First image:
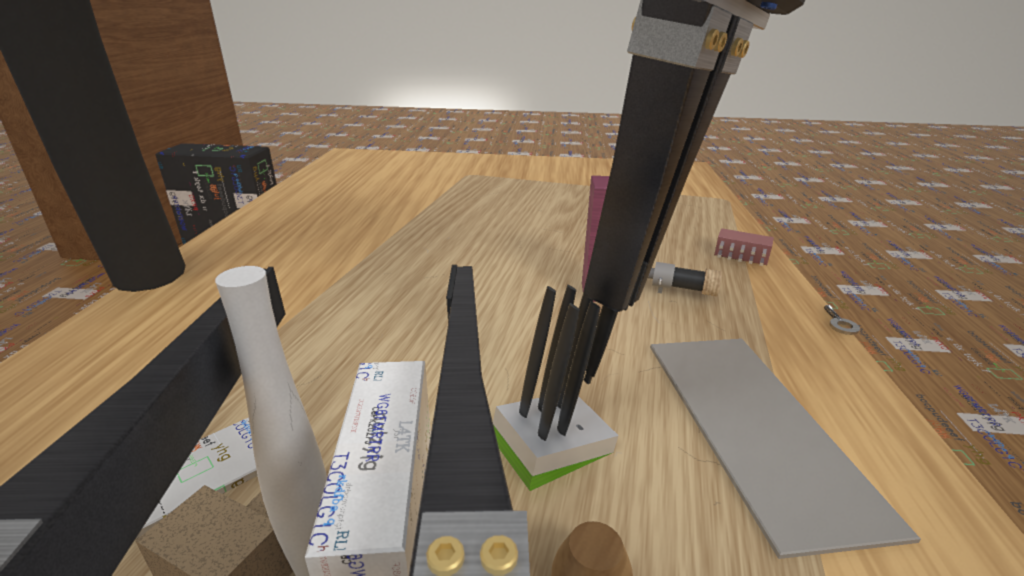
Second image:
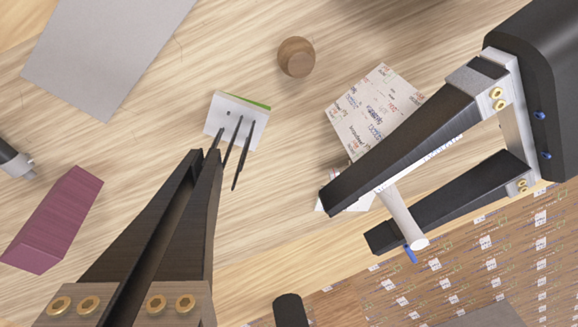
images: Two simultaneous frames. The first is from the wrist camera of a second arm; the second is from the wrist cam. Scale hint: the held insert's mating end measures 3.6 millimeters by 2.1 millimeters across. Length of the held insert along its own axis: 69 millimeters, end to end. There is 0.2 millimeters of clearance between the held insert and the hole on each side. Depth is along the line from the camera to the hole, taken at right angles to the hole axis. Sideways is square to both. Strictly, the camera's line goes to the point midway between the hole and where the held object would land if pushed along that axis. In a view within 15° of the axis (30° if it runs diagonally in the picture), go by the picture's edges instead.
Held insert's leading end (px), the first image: [586, 381]
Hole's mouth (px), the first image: [579, 427]
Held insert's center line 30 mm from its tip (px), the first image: [604, 325]
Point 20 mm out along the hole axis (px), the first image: [589, 391]
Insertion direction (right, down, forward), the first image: [-0.18, 0.90, 0.39]
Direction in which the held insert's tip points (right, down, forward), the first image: [-0.19, 0.87, 0.45]
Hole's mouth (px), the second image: [228, 113]
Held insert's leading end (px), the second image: [220, 129]
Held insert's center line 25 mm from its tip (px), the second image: [213, 145]
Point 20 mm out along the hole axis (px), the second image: [223, 124]
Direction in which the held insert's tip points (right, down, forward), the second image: [-0.02, -0.50, 0.86]
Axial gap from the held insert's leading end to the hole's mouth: 23 mm
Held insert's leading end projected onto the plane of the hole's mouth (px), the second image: [226, 116]
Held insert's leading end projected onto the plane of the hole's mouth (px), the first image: [575, 422]

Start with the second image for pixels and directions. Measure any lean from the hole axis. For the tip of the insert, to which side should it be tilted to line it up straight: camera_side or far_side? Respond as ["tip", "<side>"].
["tip", "camera_side"]

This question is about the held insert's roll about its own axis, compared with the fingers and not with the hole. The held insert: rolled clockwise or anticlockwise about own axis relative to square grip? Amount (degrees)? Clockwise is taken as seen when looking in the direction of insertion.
Can't tell exactly from this view: somewhere between 49 degrees clockwise and 11 degrees clockwise. A closer look or another angle would help.

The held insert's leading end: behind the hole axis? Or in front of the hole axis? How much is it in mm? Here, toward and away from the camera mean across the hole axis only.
Behind, 4 mm

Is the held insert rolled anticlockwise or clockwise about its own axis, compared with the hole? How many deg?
Unclear from this view: somewhere between 23 degrees clockwise and 15 degrees anticlockwise. I'd look again from closer, or from another side.

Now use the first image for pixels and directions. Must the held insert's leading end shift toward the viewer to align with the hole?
Yes

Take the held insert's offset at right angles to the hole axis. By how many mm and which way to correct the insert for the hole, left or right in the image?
2 mm right

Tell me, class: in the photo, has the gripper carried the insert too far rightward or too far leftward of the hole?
It has carried it too far leftward.

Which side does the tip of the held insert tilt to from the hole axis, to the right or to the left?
Left

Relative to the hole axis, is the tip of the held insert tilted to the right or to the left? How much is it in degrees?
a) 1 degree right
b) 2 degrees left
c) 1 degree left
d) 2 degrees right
b
